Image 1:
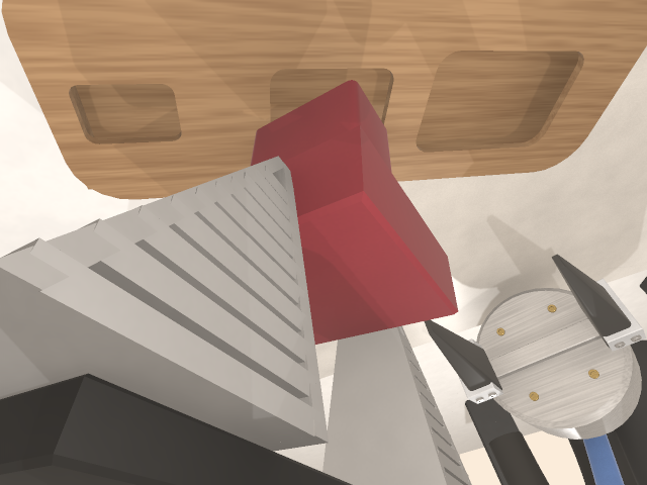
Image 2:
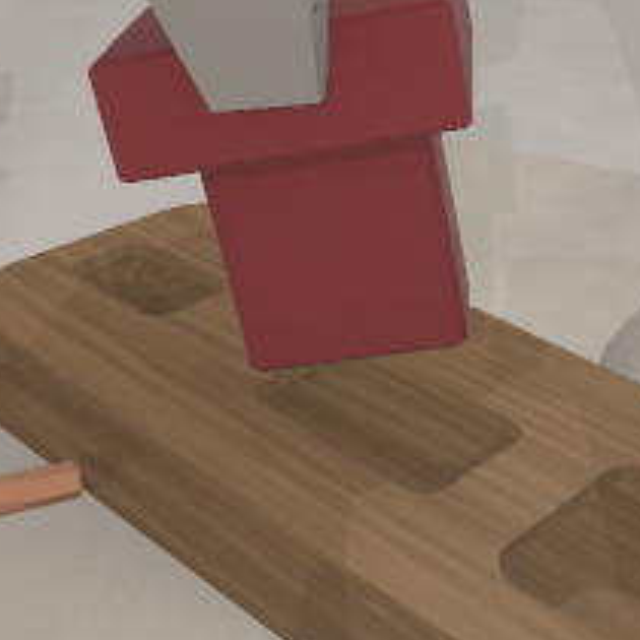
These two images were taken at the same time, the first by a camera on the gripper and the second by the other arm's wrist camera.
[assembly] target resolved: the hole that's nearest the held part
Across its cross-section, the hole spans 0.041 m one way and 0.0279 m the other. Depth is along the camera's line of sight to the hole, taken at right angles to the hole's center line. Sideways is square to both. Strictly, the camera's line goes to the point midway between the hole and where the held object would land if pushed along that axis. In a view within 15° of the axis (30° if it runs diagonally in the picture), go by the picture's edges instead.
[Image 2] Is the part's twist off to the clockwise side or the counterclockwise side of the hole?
counterclockwise

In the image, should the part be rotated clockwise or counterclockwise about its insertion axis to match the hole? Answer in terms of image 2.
clockwise

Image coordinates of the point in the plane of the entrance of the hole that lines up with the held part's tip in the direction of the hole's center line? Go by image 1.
(312, 109)

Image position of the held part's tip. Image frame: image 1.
(321, 130)

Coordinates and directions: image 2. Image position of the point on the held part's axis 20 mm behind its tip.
(339, 220)

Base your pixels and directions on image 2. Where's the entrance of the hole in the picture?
(385, 410)

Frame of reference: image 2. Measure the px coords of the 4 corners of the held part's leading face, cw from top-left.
(275, 314), (463, 288), (462, 345), (257, 372)

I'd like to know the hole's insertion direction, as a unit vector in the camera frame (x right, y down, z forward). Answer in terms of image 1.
[-0.21, -0.72, 0.66]

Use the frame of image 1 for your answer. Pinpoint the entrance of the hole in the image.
(330, 109)

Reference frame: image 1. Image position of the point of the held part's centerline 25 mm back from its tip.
(319, 189)

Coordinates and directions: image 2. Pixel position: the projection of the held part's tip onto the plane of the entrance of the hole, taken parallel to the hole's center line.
(359, 395)

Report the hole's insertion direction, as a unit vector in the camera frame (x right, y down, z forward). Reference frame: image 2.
[-0.04, 0.91, 0.42]

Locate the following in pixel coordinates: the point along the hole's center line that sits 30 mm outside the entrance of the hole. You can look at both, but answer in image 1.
(354, 162)

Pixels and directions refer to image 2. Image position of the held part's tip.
(363, 329)

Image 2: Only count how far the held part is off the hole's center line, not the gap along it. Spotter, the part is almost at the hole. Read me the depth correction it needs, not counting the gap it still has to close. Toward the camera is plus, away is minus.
+4.1 mm

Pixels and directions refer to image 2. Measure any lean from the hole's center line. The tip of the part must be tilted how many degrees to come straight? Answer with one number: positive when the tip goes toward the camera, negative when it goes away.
-2°

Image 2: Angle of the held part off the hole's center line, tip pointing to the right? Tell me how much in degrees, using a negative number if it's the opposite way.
15

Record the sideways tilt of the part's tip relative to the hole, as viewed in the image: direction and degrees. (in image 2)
Right, 15°

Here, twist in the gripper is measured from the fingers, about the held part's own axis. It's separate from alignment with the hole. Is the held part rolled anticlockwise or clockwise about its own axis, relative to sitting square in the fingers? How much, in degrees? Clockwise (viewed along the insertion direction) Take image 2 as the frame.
3° anticlockwise

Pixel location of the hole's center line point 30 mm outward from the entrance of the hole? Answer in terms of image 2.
(397, 251)

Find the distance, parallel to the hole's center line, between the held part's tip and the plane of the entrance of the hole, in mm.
13.1 mm
